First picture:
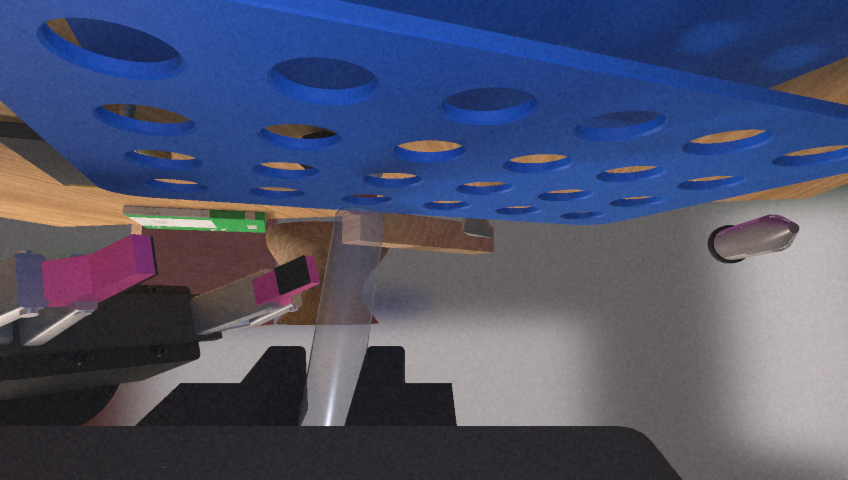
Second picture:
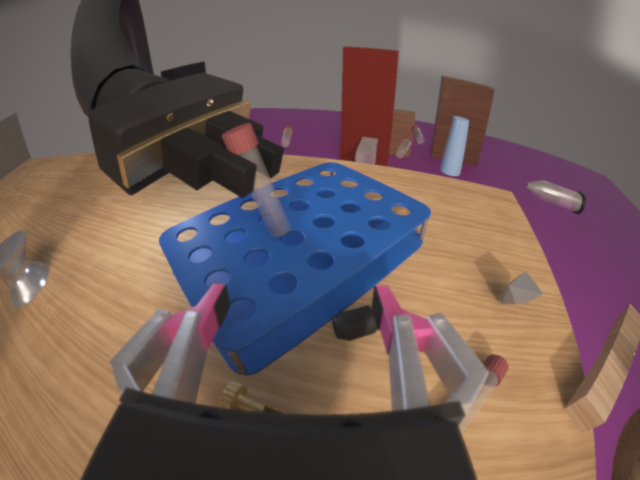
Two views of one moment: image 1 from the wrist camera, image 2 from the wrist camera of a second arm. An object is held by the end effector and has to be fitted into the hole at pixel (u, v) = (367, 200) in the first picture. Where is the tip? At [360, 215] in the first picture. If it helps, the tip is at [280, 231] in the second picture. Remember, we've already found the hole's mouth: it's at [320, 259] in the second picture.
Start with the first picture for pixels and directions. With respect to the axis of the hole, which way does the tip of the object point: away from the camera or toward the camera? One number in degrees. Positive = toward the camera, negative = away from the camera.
-14.8
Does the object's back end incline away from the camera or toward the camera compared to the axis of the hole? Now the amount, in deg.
14.8 degrees toward
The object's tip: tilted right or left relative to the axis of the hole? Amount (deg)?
7.2 degrees right
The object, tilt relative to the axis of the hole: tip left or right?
Right
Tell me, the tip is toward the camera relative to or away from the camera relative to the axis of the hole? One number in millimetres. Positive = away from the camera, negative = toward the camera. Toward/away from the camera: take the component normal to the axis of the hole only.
-31
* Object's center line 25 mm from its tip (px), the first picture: [347, 299]
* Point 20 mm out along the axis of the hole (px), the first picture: [366, 257]
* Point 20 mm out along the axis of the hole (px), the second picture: [320, 235]
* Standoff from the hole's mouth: 11 mm
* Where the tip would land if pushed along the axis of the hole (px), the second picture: [282, 243]
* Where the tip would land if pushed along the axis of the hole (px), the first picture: [361, 178]
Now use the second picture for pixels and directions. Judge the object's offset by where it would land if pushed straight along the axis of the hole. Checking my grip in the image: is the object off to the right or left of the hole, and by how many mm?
Left, 25 mm
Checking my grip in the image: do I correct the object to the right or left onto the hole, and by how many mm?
Right, 25 mm
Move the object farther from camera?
No
